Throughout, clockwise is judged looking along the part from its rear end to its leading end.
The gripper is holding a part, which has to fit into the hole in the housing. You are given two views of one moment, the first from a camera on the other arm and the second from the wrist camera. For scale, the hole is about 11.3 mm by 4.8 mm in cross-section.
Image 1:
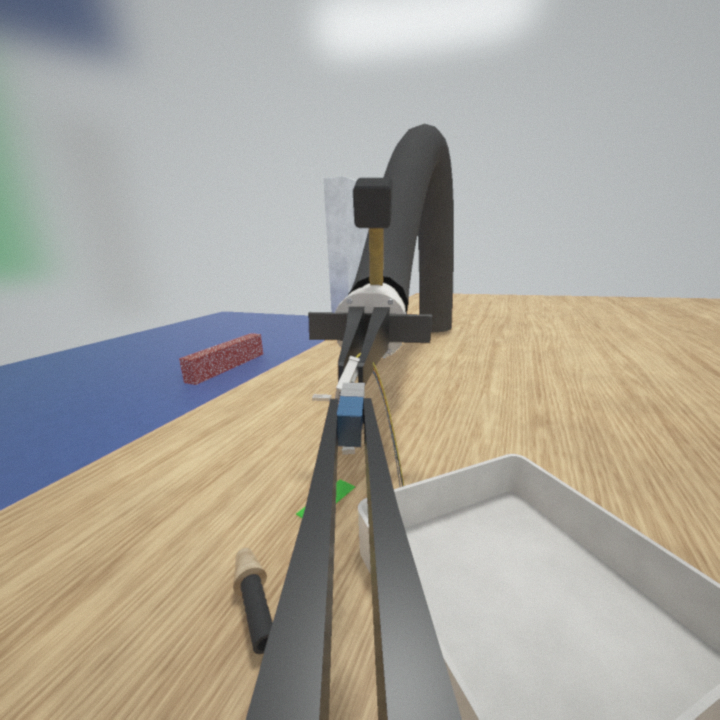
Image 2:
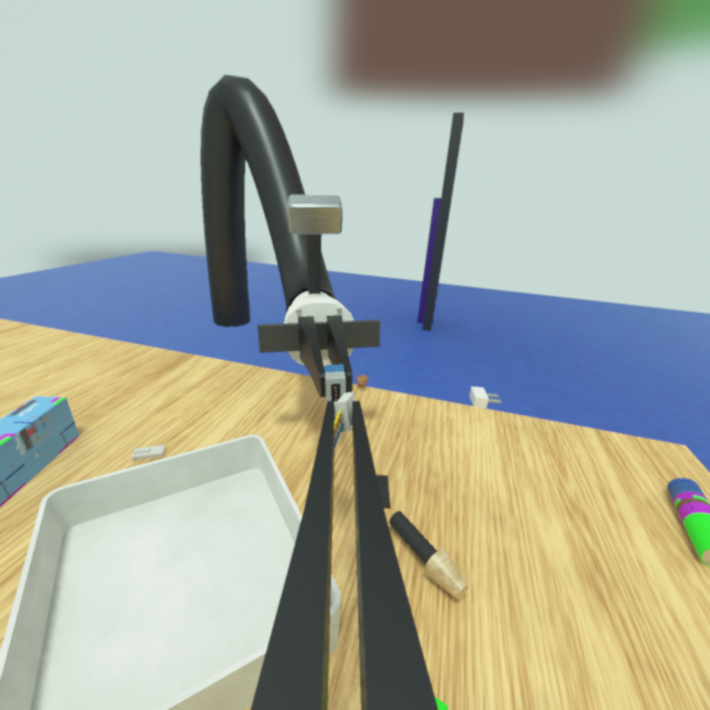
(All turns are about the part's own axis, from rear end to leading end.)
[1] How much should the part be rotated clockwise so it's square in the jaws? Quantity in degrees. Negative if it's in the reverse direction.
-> +10
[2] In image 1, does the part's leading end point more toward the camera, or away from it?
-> toward
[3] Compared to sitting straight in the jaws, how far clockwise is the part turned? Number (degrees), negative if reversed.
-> -10
